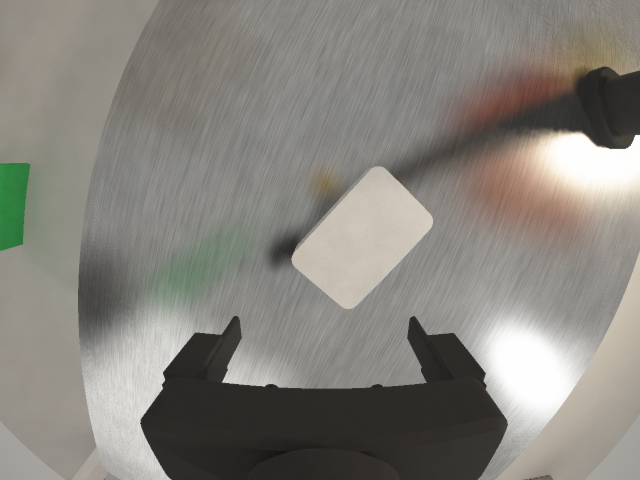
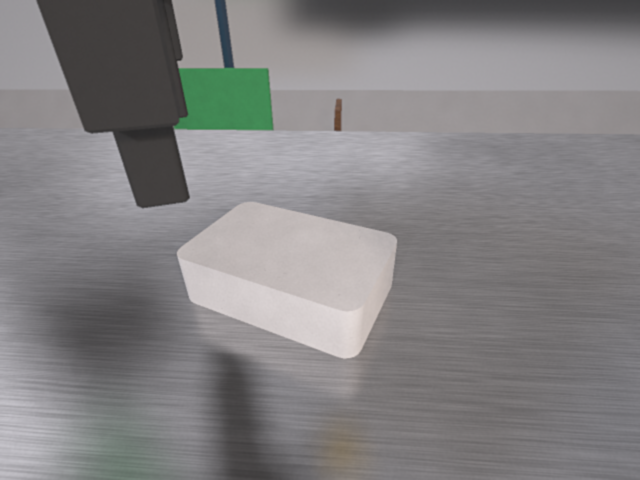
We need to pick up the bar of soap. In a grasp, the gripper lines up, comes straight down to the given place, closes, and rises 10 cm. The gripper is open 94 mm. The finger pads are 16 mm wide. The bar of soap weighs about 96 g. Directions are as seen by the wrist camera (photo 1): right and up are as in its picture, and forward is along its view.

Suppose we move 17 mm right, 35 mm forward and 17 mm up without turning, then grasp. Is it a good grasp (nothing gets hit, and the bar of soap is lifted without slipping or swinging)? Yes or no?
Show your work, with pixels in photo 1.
Open fingertips: (277, 288) and (417, 287)
Their height above the table: 28 mm
Way in: clear.
Between the pads: nothing. They close 3 mm short of it.
Answer: No

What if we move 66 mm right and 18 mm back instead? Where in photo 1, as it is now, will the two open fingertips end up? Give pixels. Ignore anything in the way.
(362, 340) and (519, 325)

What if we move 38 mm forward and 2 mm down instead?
(255, 313) and (391, 313)

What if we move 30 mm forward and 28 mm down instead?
(254, 353) and (392, 353)

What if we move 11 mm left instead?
(222, 326) and (388, 328)
